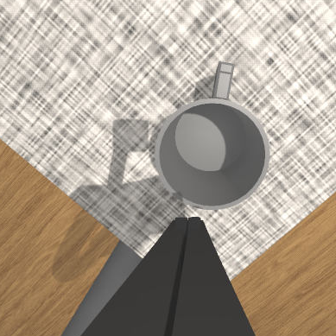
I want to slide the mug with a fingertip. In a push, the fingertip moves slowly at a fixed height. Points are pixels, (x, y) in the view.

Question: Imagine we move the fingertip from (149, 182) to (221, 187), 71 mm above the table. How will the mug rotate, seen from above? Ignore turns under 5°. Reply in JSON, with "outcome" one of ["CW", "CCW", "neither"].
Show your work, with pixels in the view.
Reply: In the view, it goes mostly right.
The center of mass is at (211, 137). Projected to the push's height, it's at (212, 144).
The push's line passes below the center of mass.
Pushing right, below the center of mass, turns it counterclockwise.
Answer: {"outcome": "CCW"}
